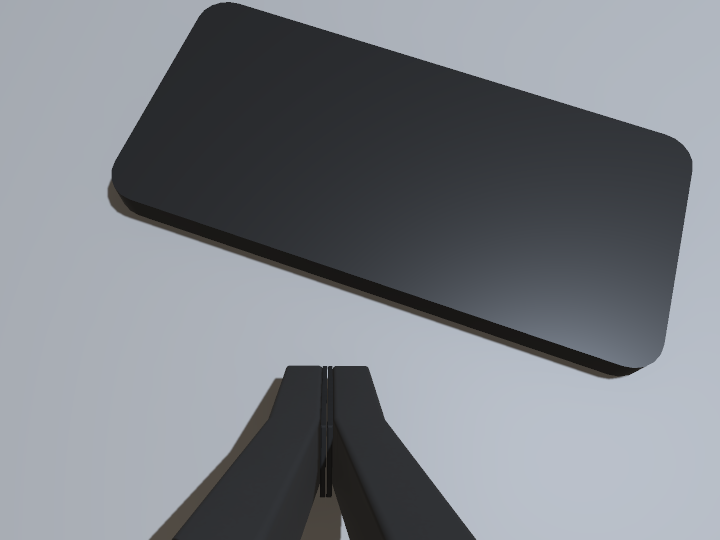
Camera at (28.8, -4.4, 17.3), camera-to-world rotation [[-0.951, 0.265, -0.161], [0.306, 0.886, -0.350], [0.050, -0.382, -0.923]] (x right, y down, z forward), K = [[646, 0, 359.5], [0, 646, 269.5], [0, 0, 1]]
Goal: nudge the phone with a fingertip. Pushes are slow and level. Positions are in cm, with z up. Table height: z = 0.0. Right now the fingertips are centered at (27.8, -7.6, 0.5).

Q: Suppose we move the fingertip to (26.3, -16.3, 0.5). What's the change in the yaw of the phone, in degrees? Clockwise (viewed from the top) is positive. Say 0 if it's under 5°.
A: 33

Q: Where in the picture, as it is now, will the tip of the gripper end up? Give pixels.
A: (291, 115)
